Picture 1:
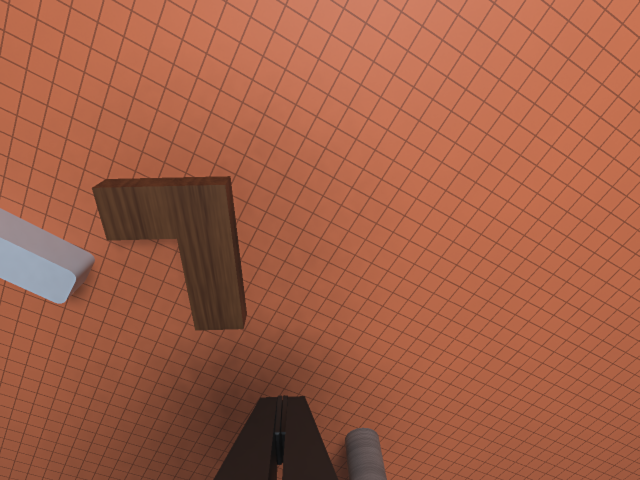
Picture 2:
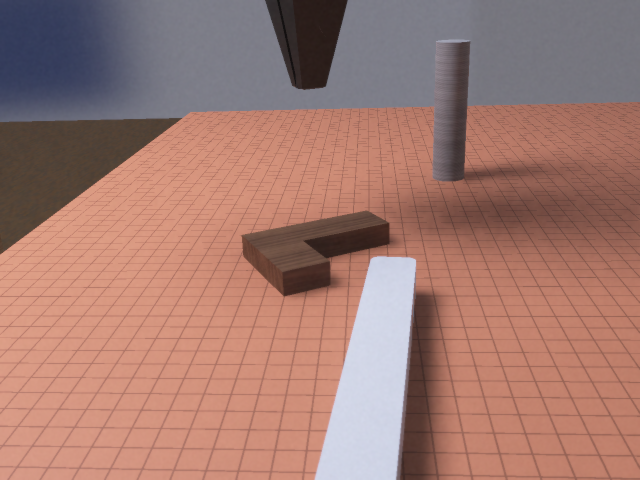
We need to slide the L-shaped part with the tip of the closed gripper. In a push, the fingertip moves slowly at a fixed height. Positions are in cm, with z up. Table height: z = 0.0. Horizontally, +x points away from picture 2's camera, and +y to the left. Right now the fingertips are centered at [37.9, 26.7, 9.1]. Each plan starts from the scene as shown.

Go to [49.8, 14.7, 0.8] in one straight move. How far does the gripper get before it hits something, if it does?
About 13.1 cm

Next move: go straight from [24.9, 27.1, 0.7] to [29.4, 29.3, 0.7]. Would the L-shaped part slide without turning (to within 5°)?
No.

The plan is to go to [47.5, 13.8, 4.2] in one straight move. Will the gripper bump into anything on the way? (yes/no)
yes

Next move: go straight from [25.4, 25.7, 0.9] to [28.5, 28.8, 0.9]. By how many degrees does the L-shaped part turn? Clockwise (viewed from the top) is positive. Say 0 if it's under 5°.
18

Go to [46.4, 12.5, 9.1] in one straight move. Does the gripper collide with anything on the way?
No.

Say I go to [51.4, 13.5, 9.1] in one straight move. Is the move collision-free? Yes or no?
No

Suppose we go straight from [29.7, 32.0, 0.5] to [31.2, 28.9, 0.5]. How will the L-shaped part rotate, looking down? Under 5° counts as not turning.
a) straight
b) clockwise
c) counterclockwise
a

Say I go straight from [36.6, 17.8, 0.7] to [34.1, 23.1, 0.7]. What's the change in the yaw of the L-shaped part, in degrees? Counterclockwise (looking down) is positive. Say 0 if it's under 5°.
0
